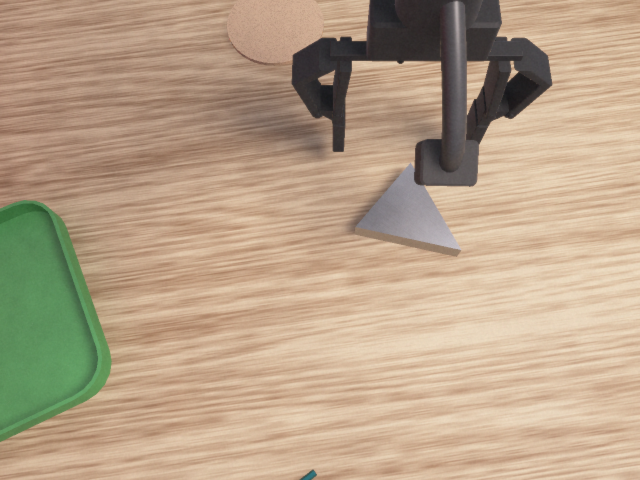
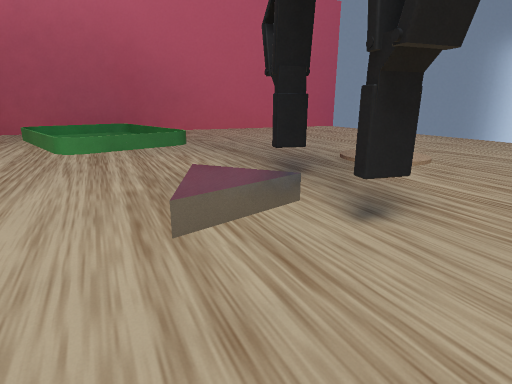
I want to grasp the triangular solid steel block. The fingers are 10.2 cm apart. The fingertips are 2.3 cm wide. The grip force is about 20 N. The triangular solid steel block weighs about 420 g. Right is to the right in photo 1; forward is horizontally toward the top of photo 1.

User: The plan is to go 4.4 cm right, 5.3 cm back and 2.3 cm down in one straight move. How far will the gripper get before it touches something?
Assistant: About 5.4 cm
